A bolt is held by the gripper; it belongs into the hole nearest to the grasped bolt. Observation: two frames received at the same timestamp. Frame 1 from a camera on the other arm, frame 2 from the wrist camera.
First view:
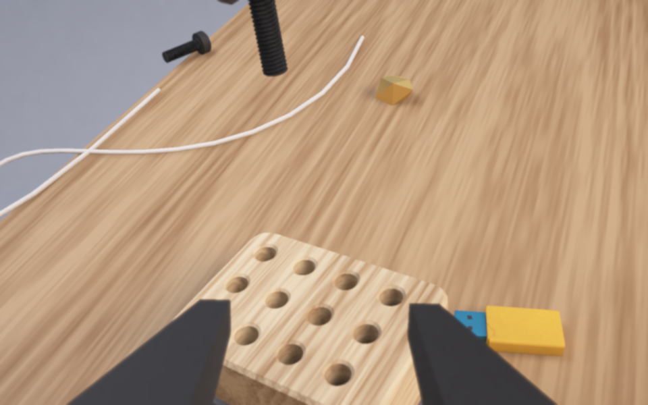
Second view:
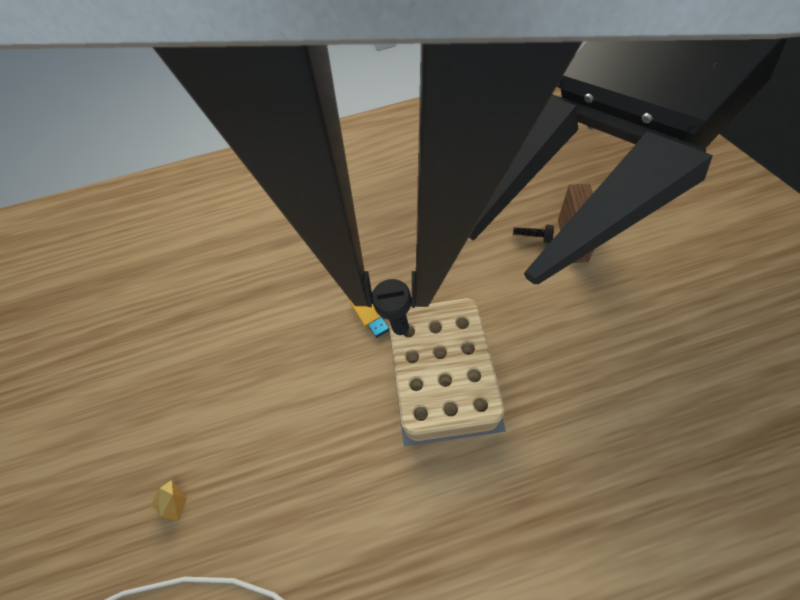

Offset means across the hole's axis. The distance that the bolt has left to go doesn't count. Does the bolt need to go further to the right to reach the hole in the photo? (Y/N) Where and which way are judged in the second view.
Y
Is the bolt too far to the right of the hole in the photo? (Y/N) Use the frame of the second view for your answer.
N
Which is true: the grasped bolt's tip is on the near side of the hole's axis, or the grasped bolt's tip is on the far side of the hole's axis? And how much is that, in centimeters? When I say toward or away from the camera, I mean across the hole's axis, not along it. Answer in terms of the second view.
Far side, 0.3 cm
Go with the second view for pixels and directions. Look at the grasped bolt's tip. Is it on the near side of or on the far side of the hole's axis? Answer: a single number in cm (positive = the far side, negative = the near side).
+0.3
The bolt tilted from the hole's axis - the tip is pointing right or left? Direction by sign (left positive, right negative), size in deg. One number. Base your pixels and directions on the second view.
-2
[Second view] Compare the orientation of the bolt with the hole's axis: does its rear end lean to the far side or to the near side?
Near side
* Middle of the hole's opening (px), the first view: x=303, y=265
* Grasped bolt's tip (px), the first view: x=275, y=71
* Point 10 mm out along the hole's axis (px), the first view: x=300, y=246
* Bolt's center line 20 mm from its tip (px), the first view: x=262, y=7
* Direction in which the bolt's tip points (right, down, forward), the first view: [0.14, 0.81, 0.57]
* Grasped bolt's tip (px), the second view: x=400, y=327
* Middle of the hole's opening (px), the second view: x=416, y=384
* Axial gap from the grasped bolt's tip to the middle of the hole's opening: 8.1 cm
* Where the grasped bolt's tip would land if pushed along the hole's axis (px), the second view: x=413, y=380
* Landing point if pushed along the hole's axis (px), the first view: x=311, y=265
